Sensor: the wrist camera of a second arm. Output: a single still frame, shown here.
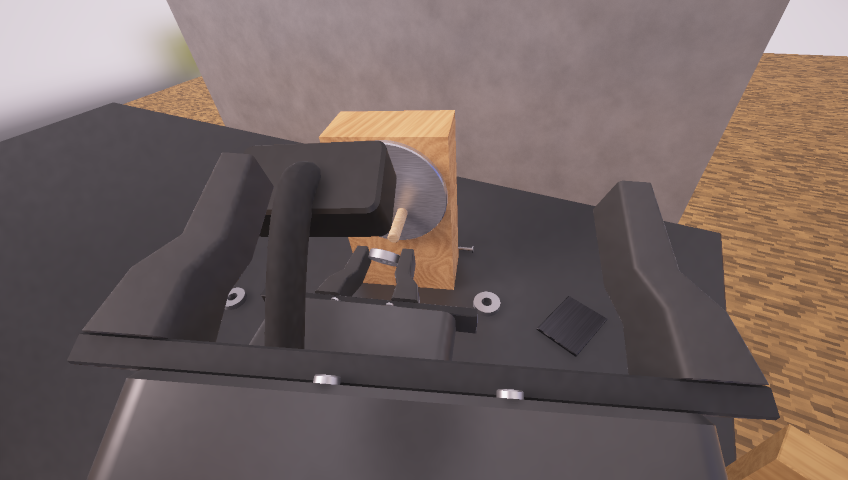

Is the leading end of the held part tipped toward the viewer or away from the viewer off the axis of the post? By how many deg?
Toward, 34 degrees
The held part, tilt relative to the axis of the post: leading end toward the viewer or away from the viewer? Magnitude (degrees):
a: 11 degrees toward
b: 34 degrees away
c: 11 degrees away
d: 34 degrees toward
d
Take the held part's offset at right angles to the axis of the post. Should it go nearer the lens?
No
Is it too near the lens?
Yes
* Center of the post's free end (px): (393, 239)
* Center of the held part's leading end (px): (387, 253)
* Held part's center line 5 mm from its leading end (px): (385, 260)
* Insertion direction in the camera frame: [0.17, -0.66, 0.73]
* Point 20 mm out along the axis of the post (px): (386, 257)
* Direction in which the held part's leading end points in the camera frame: [0.25, -0.94, 0.22]
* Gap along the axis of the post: 19 mm
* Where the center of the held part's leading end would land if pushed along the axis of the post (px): (393, 236)
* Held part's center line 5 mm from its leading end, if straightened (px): (385, 258)
